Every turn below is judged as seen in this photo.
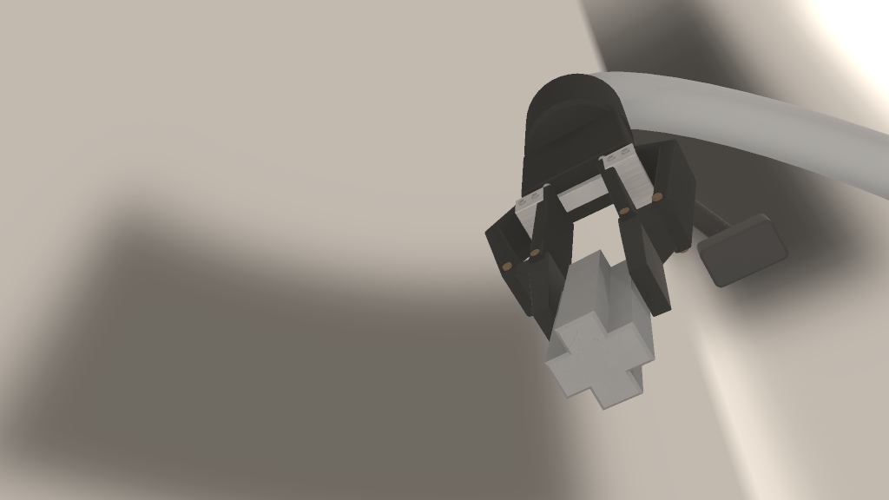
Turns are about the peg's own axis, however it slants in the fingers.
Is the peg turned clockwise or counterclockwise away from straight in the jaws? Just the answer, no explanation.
counterclockwise

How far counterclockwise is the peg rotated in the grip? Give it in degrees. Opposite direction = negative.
3
